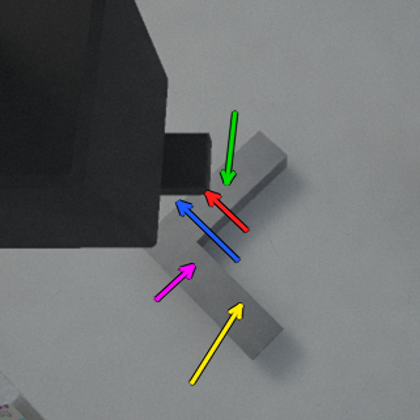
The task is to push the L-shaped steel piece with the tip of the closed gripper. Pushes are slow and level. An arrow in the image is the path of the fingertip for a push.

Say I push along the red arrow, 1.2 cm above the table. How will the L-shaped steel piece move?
It slides, and turns counterclockwise by about 15° (seen from above).
